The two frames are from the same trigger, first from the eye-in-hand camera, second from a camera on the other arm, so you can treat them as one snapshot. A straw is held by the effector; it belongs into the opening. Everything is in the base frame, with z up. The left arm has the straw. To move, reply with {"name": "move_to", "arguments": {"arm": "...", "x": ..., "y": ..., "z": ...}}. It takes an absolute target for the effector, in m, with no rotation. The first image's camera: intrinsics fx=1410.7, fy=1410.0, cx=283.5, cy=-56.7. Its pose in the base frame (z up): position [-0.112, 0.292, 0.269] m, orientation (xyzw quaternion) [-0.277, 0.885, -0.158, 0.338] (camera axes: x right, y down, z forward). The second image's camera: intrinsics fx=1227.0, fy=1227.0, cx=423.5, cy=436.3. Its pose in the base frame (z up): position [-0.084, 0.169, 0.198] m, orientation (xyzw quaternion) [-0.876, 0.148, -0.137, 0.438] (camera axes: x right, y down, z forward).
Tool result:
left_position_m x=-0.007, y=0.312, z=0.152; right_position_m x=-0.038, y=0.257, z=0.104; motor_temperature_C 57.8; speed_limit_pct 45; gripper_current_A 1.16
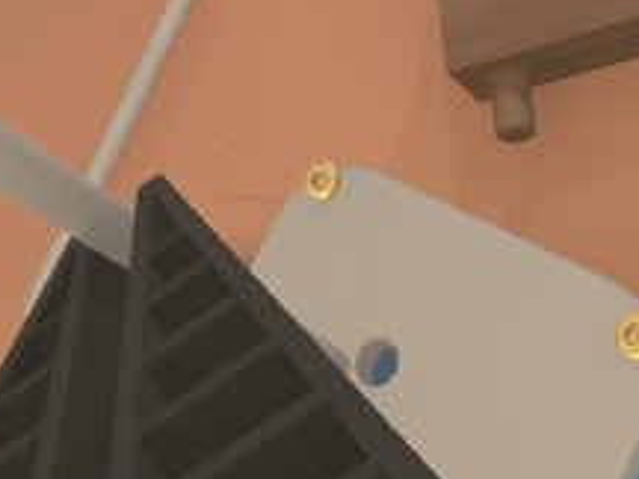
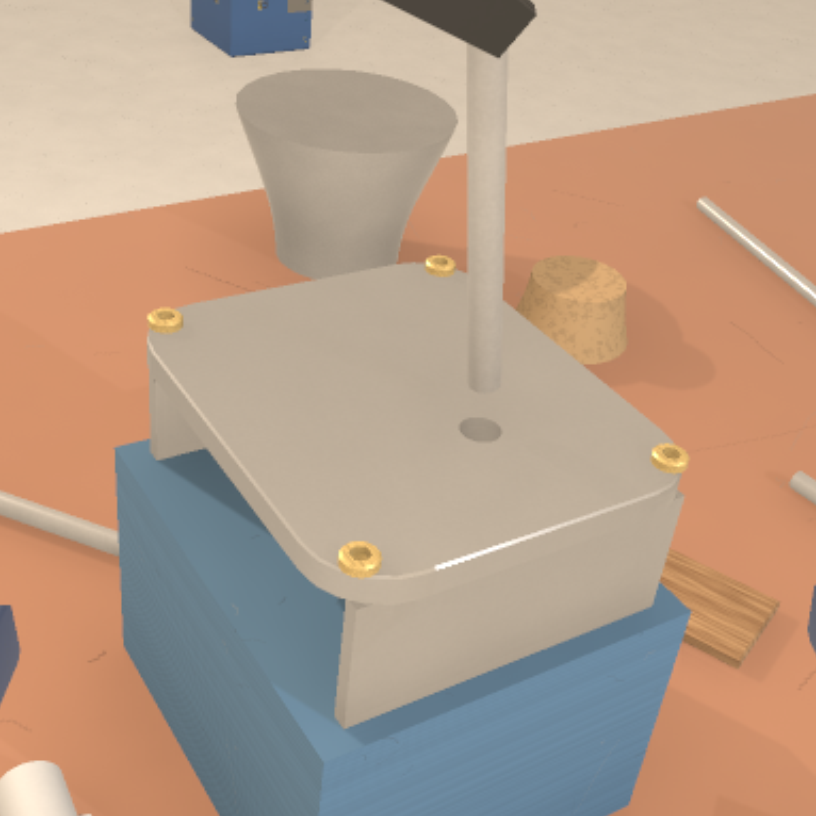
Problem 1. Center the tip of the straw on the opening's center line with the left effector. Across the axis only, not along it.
{"name": "move_to", "arguments": {"arm": "left", "x": -0.009, "y": 0.308, "z": 0.152}}

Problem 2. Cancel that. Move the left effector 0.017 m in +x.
{"name": "move_to", "arguments": {"arm": "left", "x": 0.010, "y": 0.312, "z": 0.152}}
